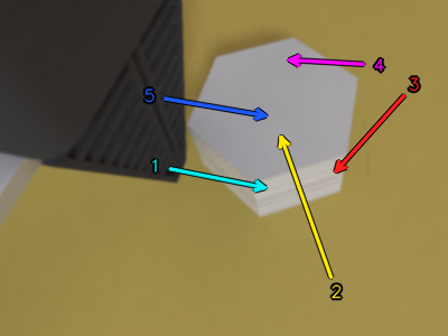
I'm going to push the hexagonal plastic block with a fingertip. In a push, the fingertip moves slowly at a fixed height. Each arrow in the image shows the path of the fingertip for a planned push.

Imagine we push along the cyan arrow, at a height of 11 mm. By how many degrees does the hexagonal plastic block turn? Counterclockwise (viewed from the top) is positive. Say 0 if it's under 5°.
30
